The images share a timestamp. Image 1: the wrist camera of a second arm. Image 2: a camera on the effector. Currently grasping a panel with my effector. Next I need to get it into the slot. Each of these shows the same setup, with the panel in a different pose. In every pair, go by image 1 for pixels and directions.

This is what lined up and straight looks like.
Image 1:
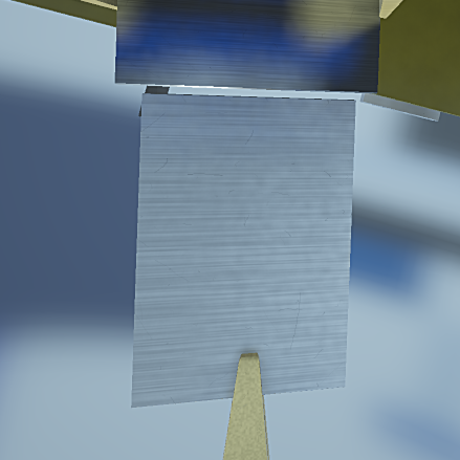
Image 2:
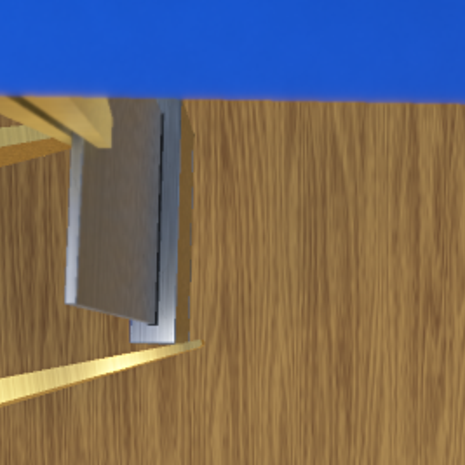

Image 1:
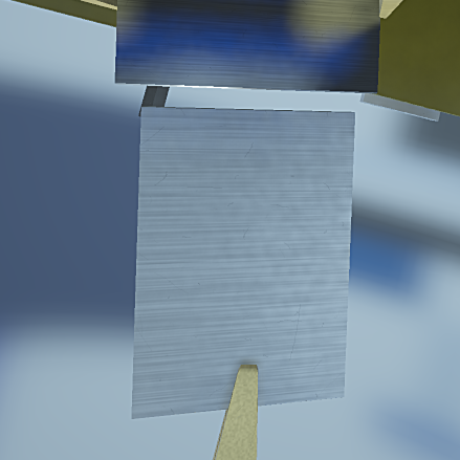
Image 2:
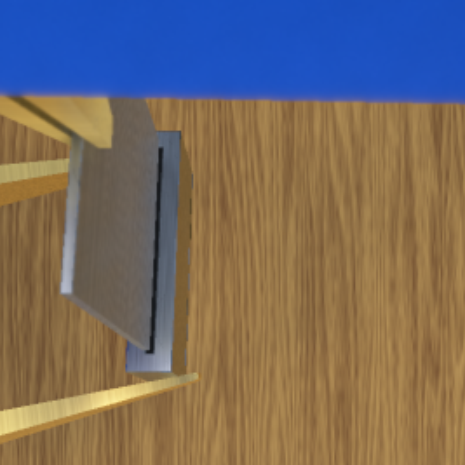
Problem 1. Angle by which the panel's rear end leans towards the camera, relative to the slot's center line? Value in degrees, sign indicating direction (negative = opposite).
-1
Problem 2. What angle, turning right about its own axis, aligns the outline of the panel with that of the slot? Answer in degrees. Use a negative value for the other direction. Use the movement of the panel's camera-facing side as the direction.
0

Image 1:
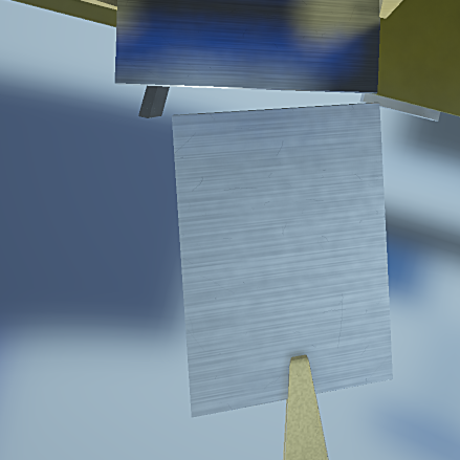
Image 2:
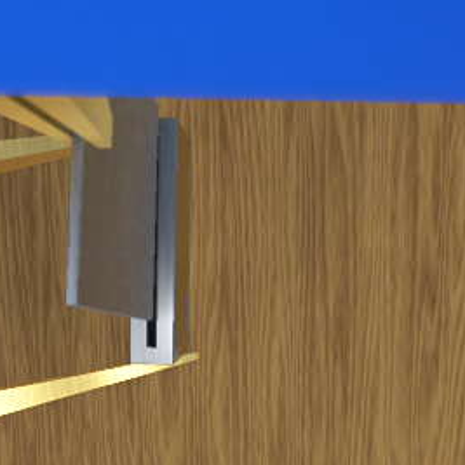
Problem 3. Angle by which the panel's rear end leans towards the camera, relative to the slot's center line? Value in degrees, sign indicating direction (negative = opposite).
-1
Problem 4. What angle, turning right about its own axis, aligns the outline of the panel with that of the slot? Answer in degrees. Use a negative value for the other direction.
0

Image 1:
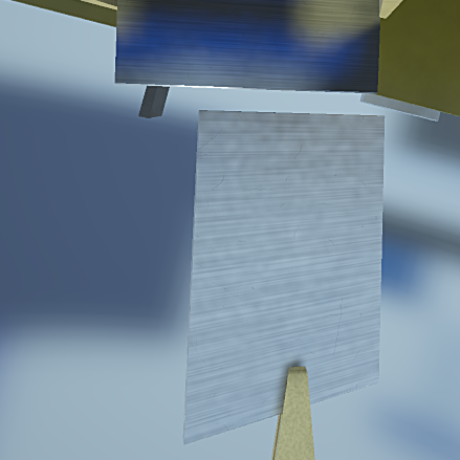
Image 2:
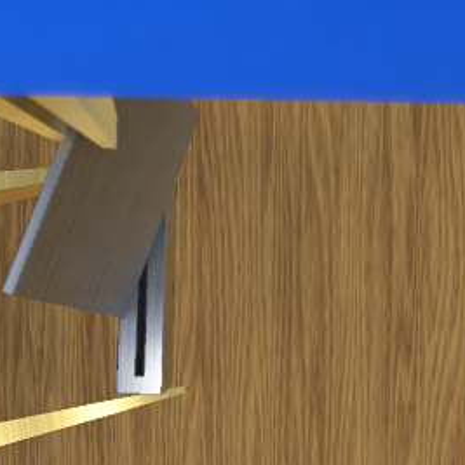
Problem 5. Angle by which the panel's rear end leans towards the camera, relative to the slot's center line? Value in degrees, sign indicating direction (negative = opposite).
4
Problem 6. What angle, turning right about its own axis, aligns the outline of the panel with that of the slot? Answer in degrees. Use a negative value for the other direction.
-18

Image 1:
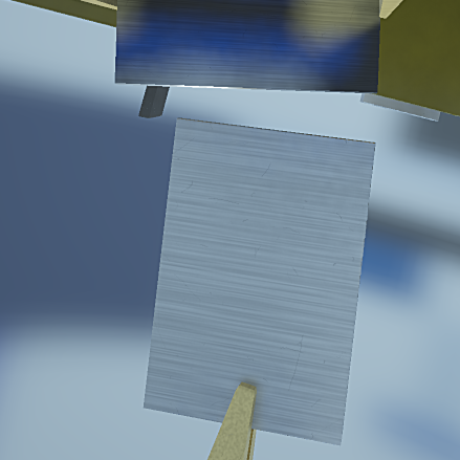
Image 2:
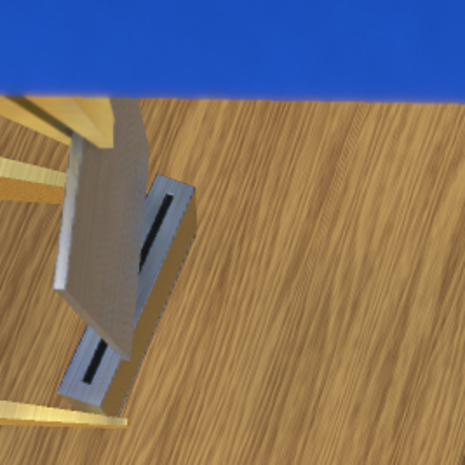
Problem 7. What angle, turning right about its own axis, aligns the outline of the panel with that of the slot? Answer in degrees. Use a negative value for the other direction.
17
